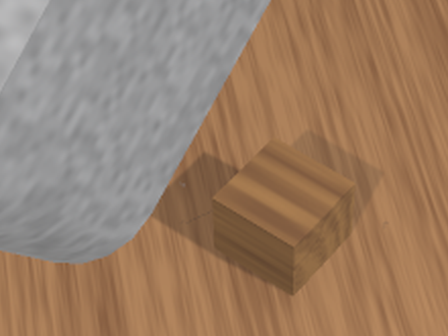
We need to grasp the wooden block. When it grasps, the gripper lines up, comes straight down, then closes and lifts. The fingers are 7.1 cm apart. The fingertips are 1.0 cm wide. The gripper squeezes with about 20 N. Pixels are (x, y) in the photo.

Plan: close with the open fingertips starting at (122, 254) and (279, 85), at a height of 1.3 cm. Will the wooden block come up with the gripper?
No
